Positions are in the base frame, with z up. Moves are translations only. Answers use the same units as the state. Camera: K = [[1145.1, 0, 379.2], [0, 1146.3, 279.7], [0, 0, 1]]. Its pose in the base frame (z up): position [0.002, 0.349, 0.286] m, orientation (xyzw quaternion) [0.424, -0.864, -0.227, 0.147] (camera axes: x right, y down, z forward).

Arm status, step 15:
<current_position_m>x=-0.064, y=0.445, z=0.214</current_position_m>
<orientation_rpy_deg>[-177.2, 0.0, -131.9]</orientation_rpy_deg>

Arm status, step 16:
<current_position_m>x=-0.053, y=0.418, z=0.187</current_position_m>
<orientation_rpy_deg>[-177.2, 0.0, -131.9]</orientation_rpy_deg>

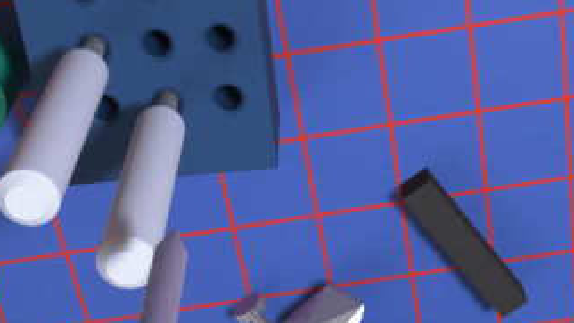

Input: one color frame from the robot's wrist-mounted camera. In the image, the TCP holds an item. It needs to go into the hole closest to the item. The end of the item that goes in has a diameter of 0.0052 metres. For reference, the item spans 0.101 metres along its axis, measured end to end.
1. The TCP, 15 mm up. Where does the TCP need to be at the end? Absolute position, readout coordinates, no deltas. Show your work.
Now at x=-0.053, y=0.418, z=0.187
Move by x=0.000, y=0.000, z=0.015
x: -0.053 + 0.000 = -0.053
y: 0.418 + 0.000 = 0.418
z: 0.187 + 0.015 = 0.202
Answer: x=-0.053, y=0.418, z=0.202
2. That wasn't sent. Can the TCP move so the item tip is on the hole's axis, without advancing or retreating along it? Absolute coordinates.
x=-0.054, y=0.416, z=0.187
